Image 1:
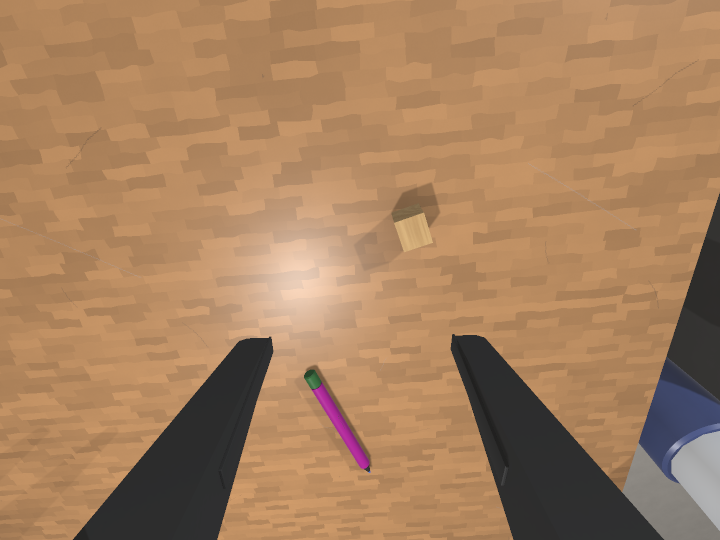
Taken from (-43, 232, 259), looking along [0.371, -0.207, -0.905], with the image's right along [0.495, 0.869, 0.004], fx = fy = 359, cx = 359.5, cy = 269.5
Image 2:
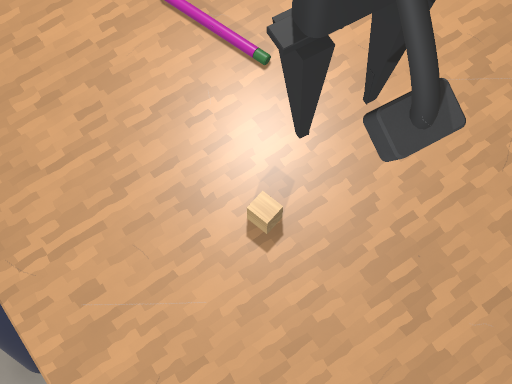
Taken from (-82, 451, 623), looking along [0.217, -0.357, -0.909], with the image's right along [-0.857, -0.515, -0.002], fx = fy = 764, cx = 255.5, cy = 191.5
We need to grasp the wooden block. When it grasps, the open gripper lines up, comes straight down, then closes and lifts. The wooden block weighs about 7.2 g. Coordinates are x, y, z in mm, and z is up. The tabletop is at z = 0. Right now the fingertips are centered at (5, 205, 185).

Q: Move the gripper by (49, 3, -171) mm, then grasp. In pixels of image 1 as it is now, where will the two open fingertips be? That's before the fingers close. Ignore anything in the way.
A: (365, 246) and (426, 246)

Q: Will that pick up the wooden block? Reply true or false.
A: false

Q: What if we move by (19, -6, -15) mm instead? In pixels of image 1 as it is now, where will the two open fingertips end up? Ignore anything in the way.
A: (302, 366) and (445, 364)

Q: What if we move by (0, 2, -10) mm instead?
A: (285, 318) and (448, 316)

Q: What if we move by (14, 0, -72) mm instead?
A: (326, 268) and (426, 267)

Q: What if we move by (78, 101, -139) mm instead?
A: (525, 229) and (597, 228)
